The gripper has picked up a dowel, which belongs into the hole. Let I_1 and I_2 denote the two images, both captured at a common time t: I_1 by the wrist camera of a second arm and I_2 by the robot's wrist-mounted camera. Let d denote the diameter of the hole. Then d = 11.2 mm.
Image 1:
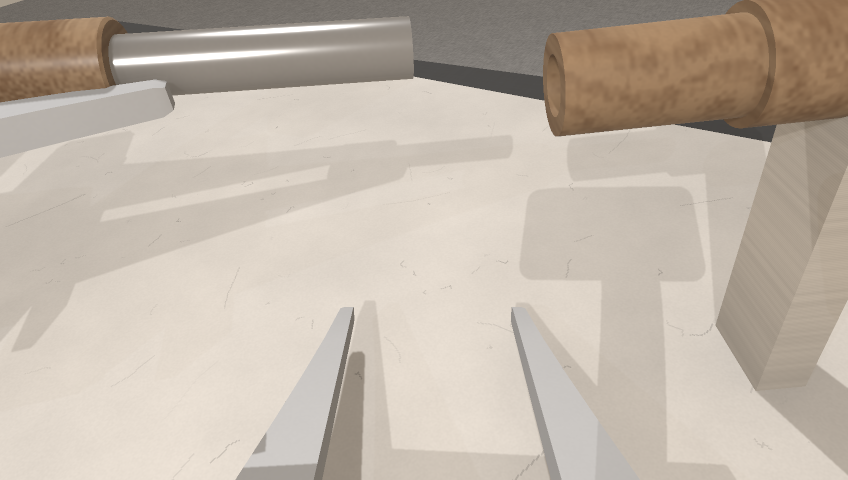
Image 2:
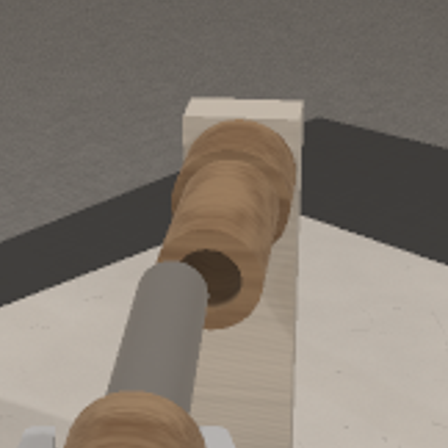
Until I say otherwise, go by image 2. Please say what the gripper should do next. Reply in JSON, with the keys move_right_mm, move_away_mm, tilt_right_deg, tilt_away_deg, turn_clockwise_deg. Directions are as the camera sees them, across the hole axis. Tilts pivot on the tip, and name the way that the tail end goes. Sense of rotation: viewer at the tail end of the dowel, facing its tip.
{"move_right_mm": 4.6, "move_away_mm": 8.1, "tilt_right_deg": -3, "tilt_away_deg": 5, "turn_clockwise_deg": 0}
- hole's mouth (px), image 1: (553, 86)
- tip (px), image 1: (410, 48)
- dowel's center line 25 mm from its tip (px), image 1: (268, 57)
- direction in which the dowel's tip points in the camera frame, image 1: [0.99, -0.09, 0.07]
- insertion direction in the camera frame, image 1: [0.99, -0.10, -0.02]
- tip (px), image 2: (172, 294)
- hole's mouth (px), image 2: (207, 280)
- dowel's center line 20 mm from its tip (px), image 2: (160, 349)
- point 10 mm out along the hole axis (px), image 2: (200, 306)
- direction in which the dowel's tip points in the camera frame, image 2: [0.13, -0.35, 0.93]
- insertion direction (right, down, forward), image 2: [0.19, -0.40, 0.89]
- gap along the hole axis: 2.52 cm
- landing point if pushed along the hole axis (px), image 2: (194, 229)
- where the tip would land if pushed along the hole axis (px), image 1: (552, 32)
